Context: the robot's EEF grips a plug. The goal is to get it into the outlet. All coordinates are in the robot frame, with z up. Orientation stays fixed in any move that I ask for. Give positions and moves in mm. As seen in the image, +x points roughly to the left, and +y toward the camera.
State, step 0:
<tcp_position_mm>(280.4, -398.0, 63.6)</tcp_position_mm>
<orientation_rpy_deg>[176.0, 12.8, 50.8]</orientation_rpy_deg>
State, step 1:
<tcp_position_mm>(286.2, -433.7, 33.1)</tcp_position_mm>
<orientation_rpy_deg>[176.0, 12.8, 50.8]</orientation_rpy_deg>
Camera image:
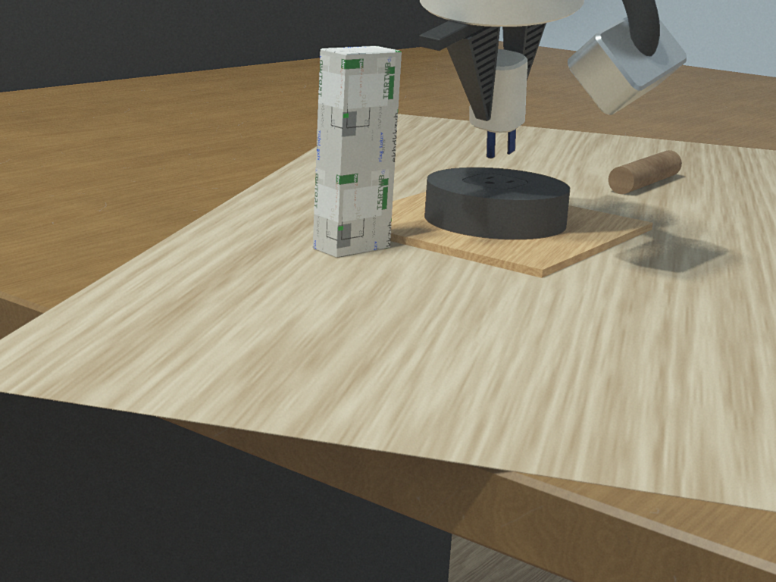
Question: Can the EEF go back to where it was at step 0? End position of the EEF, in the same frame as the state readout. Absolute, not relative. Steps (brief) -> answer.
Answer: Now at (286.2, -433.7, 33.1)
Move by (-5.8, 35.7, 30.5)
x: 286.2 - 5.8 = 280.4
y: -433.7 + 35.7 = -398.0
z: 33.1 + 30.5 = 63.6
Answer: (280.4, -398.0, 63.6)
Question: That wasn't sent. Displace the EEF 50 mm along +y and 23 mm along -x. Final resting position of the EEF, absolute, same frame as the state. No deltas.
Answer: (263.2, -383.7, 33.1)
